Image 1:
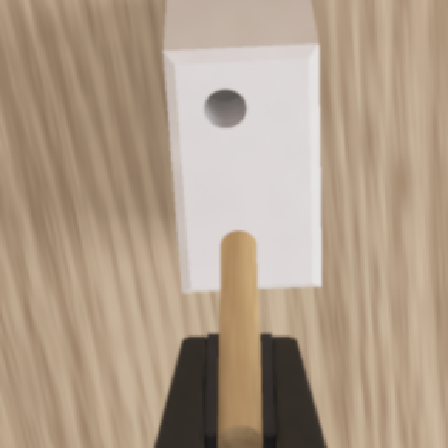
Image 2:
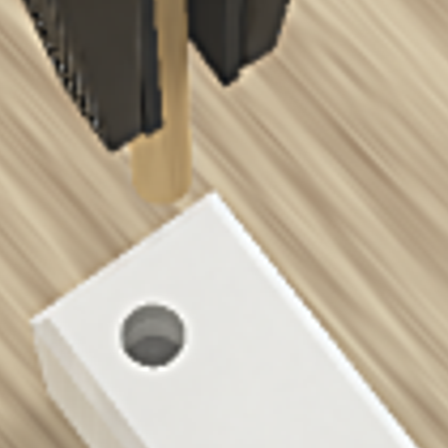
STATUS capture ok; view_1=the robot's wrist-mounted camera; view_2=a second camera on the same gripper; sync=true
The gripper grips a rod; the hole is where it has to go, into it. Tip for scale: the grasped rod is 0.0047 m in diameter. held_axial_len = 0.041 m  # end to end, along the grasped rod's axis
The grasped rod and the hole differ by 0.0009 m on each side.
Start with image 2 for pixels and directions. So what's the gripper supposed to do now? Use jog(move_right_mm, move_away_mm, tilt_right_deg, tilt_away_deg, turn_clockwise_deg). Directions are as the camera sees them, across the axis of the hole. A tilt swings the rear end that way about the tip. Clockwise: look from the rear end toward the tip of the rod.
jog(-1.6, 0.3, 1, 0, 0)
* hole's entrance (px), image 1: (225, 108)
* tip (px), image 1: (238, 246)
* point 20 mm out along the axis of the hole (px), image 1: (227, 169)
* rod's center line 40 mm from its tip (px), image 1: (240, 439)
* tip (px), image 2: (162, 176)
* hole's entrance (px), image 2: (152, 335)
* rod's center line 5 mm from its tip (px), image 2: (160, 150)
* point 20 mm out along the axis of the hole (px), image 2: (147, 262)
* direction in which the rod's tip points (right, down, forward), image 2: [0.02, 0.20, 0.98]
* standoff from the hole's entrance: 39 mm
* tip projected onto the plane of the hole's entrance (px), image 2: (169, 337)
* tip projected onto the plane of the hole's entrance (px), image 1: (233, 115)
